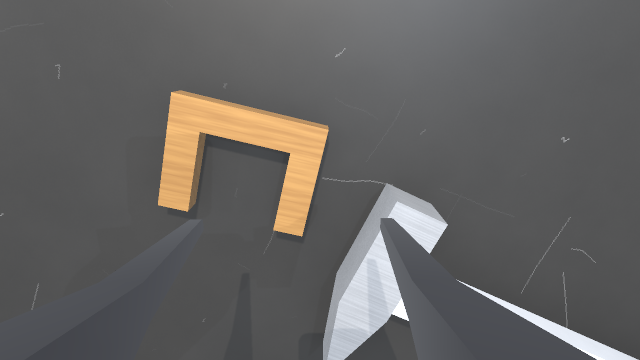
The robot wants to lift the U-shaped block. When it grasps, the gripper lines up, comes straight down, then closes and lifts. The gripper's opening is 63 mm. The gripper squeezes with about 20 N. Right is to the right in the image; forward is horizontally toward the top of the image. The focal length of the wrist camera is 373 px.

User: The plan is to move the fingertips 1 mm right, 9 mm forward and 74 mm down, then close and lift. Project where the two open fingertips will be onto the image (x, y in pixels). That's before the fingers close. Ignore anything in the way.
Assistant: [244, 151] and [361, 150]

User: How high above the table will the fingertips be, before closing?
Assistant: 7 mm

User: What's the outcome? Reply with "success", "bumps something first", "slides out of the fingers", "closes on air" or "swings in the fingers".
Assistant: success
